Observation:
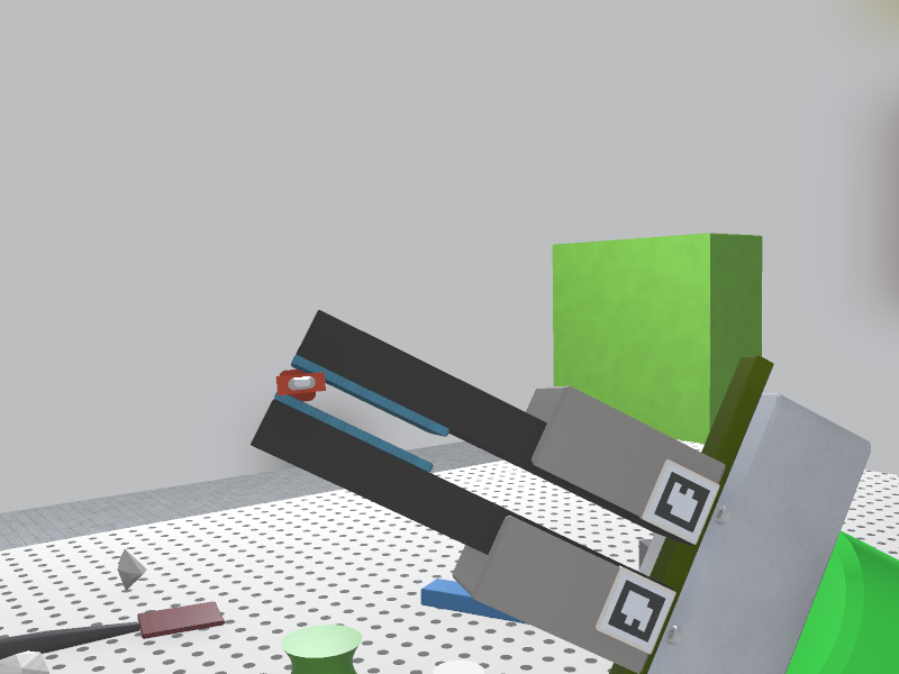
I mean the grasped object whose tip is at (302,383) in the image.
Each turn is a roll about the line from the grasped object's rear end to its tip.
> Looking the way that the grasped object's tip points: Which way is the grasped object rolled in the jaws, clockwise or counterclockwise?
clockwise
